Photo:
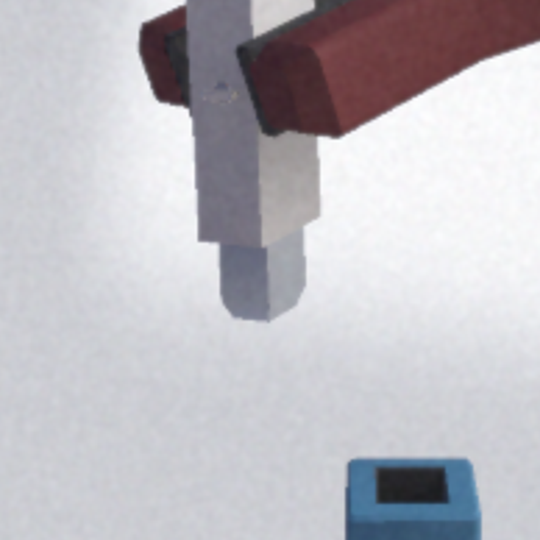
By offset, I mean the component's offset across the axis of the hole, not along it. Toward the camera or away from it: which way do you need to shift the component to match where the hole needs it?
Toward
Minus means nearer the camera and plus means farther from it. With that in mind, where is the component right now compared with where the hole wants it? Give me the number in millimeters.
+19.7 mm
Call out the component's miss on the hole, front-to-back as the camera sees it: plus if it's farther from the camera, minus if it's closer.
+19.7 mm
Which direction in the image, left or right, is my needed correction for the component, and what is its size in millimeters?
Right, 12.2 mm
